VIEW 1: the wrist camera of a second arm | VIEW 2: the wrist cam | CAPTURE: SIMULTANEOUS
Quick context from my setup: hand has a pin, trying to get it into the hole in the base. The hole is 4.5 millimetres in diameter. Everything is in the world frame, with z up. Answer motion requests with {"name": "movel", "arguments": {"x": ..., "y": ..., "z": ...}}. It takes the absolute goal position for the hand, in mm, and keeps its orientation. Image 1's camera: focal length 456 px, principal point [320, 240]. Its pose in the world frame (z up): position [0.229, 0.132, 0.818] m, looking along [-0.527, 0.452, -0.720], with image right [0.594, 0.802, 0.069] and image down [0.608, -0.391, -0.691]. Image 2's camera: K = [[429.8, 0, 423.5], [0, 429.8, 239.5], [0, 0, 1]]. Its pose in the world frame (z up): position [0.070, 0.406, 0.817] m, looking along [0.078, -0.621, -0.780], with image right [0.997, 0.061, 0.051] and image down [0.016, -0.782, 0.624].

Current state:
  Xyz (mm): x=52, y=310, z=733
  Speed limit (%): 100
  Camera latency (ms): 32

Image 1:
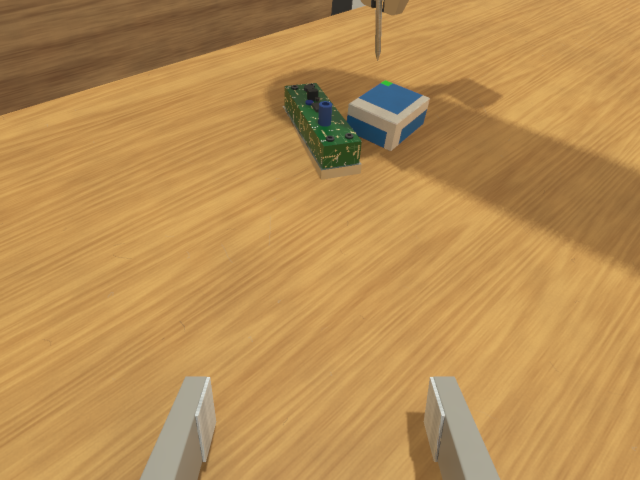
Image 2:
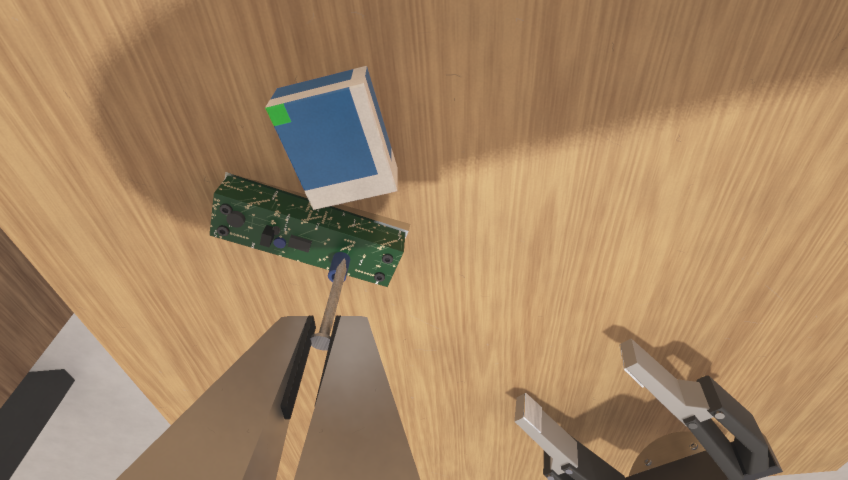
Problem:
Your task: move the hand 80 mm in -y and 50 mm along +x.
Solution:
{"name": "movel", "arguments": {"x": 102, "y": 230, "z": 733}}
